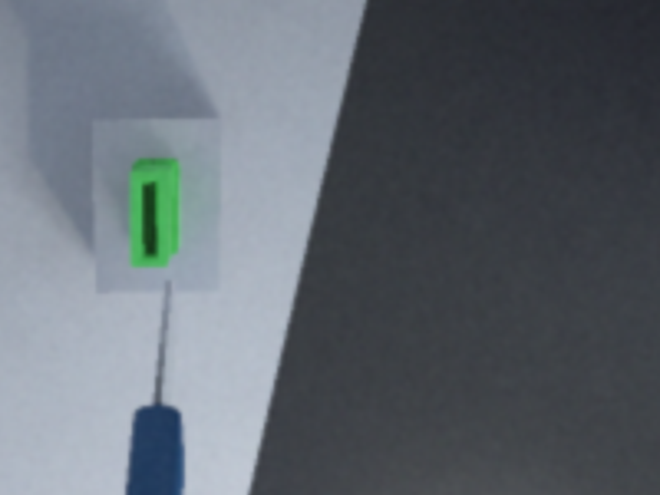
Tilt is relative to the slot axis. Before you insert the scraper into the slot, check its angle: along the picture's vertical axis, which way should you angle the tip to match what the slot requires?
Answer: Down
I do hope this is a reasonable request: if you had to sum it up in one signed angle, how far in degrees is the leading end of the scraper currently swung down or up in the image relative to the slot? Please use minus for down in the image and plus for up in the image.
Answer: +26°
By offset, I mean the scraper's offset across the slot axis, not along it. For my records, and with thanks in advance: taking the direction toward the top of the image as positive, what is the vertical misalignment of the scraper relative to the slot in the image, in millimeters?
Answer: -17 mm
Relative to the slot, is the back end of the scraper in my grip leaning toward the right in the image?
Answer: No
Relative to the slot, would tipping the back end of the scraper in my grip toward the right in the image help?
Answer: Yes
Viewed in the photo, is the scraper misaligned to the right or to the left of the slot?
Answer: Right
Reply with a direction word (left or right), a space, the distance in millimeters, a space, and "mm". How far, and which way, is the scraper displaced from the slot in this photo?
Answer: right 7 mm
